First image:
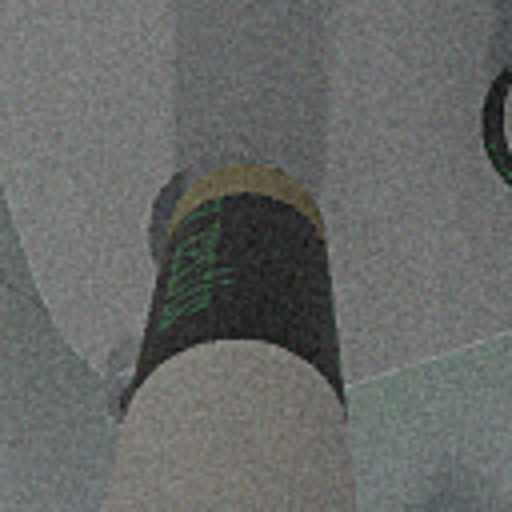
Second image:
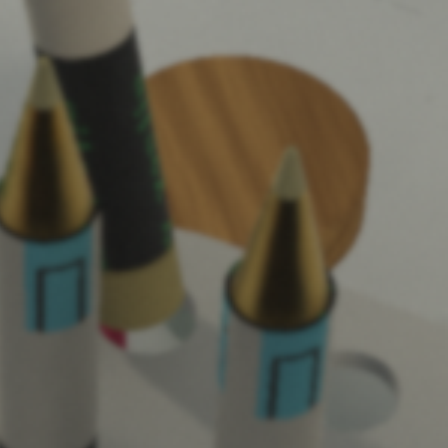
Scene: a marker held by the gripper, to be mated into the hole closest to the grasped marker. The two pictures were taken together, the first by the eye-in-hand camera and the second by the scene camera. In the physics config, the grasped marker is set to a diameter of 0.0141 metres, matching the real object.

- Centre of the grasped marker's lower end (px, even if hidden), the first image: (247, 237)
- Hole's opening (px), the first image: (230, 232)
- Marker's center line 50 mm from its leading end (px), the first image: (235, 447)
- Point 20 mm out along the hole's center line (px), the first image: (224, 238)
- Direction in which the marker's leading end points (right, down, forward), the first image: [-0.11, -0.23, 0.97]
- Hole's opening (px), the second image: (147, 314)
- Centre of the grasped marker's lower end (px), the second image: (137, 303)
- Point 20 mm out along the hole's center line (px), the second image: (149, 224)
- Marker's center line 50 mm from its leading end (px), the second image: (82, 26)
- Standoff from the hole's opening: 4 mm
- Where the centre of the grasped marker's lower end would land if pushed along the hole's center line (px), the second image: (137, 319)
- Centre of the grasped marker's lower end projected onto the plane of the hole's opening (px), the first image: (248, 236)

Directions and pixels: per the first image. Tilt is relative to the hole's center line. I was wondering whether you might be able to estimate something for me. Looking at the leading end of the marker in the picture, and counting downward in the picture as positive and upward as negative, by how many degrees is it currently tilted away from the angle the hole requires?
-14°

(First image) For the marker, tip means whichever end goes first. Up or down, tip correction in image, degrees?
Down 14°

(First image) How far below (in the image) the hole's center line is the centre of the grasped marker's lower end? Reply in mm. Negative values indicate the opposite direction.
0

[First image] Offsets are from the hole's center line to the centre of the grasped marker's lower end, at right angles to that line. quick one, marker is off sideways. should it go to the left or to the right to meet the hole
to the left

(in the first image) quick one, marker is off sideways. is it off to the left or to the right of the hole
to the right

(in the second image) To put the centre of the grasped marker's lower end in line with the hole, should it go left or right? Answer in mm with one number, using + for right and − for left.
1

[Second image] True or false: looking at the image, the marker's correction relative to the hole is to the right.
True
